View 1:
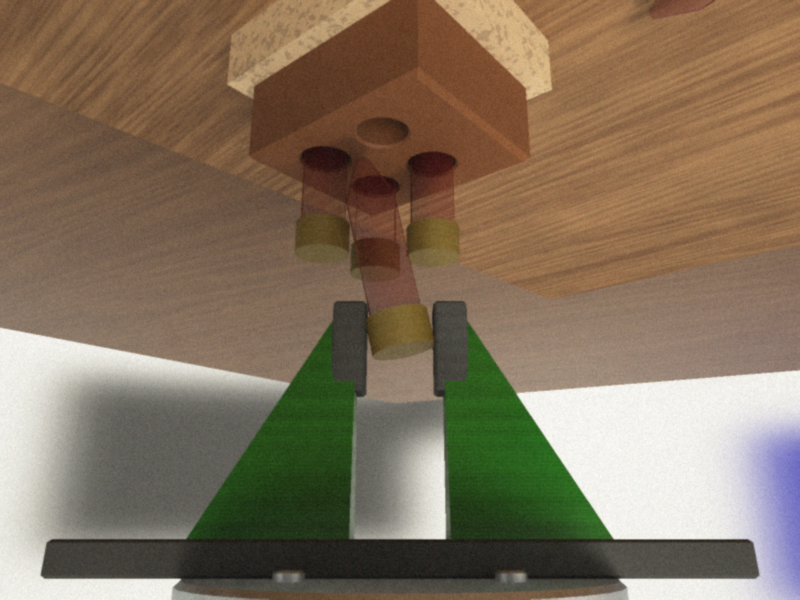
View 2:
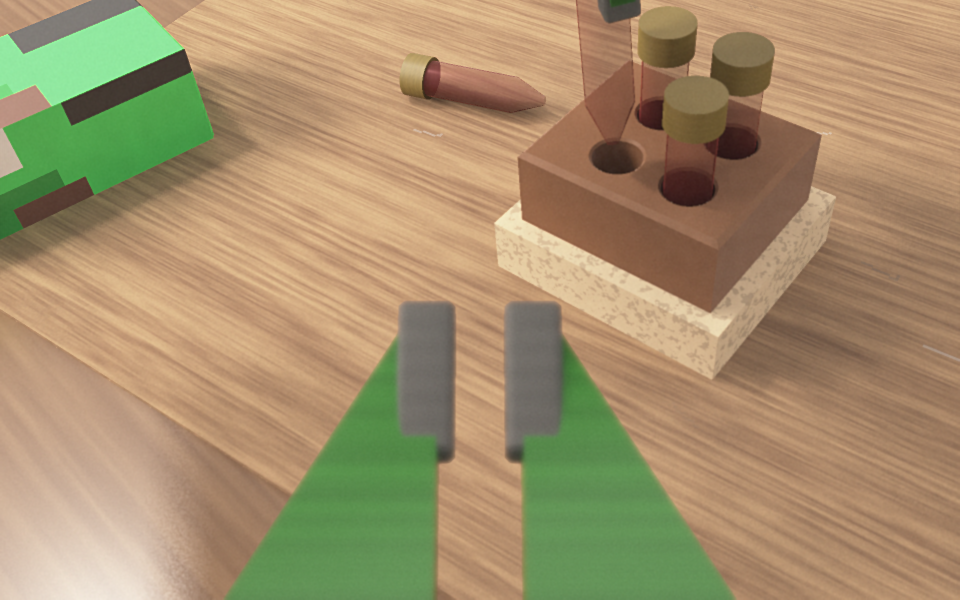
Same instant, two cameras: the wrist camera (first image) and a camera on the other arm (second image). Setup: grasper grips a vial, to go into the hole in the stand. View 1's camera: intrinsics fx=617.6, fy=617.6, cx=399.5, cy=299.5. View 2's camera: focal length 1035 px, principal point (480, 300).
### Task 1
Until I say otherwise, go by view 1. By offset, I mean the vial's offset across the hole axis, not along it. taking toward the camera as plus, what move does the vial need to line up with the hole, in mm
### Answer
-2.2 mm
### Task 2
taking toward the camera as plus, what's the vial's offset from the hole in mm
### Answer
+2.2 mm
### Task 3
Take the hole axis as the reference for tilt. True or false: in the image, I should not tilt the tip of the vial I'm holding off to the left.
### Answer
True
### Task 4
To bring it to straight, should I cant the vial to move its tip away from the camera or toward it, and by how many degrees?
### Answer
Tip toward the camera, 2°
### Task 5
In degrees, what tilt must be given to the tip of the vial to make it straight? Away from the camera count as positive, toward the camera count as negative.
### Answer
-2°
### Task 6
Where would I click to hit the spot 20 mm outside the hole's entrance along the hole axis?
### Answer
(381, 216)
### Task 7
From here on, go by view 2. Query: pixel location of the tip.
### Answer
(612, 142)
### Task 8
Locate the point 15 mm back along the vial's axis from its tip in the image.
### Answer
(608, 77)
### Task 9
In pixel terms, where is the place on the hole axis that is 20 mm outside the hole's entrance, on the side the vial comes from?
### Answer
(619, 81)
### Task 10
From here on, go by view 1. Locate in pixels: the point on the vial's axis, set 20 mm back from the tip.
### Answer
(380, 243)
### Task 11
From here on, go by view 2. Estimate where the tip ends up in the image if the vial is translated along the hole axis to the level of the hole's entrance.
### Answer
(612, 169)
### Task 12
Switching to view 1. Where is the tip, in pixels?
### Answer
(361, 159)
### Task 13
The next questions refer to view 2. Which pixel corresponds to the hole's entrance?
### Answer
(617, 155)
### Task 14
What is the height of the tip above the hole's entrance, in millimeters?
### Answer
7.8 mm
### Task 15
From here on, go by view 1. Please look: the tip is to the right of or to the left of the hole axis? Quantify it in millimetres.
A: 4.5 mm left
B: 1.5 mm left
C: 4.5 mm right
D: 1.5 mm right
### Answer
A
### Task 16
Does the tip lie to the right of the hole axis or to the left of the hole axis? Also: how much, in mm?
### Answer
left, 4.5 mm
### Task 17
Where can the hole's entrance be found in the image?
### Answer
(382, 133)
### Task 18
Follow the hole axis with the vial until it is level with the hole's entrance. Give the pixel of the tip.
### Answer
(362, 127)
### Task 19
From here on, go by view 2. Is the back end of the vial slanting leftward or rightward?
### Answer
It slants leftward.
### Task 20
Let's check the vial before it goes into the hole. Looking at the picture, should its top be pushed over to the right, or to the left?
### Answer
Right
